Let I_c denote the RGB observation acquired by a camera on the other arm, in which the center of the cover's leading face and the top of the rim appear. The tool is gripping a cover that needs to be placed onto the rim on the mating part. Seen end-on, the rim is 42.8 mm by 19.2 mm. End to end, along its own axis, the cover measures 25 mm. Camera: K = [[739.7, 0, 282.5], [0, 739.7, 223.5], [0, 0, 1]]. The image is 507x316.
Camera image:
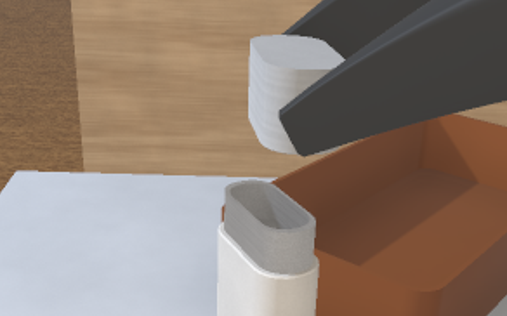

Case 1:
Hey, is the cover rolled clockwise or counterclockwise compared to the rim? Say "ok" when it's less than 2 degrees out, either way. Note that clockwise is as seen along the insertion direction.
clockwise

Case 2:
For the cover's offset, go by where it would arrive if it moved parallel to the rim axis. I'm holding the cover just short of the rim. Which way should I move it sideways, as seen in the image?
Left.

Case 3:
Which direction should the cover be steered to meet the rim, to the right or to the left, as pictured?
It should be steered to the left.

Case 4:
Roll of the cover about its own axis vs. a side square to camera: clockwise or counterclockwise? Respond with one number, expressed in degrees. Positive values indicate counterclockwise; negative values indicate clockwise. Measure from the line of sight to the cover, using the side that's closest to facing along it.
12

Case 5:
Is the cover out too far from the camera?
No
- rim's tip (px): (268, 204)
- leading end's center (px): (291, 129)
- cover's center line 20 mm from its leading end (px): (295, 65)
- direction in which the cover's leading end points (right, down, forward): [-0.05, 0.91, 0.42]
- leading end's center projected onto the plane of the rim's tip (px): (287, 211)
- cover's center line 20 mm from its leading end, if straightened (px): (295, 66)
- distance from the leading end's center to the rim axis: 8.0 mm
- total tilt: 2 degrees
